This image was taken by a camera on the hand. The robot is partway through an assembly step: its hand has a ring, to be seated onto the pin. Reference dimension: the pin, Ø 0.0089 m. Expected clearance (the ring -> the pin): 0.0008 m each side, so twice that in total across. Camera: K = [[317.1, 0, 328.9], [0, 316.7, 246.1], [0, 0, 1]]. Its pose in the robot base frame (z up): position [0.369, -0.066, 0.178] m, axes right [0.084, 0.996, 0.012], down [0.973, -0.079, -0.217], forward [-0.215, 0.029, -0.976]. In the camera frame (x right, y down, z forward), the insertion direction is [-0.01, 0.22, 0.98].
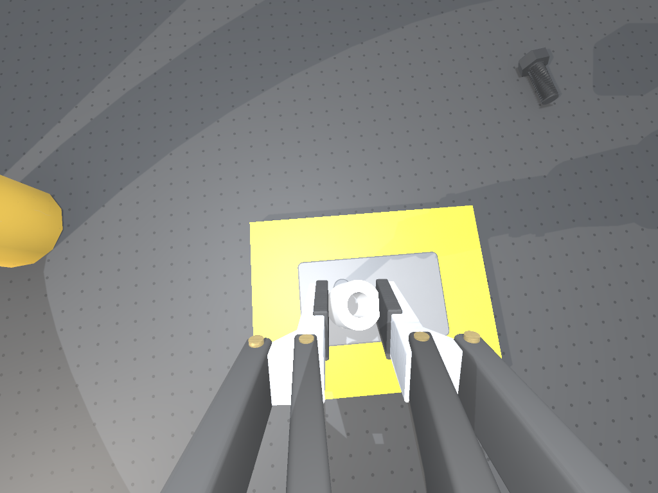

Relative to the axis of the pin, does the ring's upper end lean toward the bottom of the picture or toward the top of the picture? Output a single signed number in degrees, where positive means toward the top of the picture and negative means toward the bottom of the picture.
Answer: -1
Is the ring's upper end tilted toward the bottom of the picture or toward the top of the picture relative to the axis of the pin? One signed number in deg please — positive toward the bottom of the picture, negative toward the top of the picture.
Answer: 1
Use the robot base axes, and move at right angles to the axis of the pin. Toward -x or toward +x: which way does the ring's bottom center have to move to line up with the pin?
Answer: -x
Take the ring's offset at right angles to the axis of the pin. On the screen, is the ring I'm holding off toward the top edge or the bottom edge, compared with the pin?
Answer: bottom
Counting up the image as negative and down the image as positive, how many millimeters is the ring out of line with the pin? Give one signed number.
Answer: +9 mm
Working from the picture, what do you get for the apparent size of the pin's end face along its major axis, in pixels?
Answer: 15
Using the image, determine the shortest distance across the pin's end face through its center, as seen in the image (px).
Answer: 15
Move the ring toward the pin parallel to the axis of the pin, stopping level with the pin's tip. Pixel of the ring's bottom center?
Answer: (345, 306)
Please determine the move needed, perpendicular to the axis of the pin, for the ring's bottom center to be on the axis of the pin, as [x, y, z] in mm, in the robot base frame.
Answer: [-9.6, -0.8, 0.0]
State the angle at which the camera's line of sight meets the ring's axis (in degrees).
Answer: 21
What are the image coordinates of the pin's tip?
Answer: (342, 287)
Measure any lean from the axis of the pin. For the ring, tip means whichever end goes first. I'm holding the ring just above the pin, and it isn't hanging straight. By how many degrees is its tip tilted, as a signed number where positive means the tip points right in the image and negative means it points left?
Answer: -17°
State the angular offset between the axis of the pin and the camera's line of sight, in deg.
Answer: 6
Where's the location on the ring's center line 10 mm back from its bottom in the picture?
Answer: (355, 304)
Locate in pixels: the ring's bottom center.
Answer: (347, 305)
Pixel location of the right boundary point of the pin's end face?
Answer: (350, 287)
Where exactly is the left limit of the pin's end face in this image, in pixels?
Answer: (334, 287)
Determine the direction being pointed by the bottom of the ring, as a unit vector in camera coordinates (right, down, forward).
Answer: [-0.30, 0.19, 0.93]
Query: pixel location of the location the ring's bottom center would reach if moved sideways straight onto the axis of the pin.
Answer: (343, 284)
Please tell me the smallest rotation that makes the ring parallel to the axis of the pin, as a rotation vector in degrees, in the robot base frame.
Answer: [17, -2, 0]
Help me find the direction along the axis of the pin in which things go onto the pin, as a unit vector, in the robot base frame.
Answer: [0.00, 0.00, -1.00]
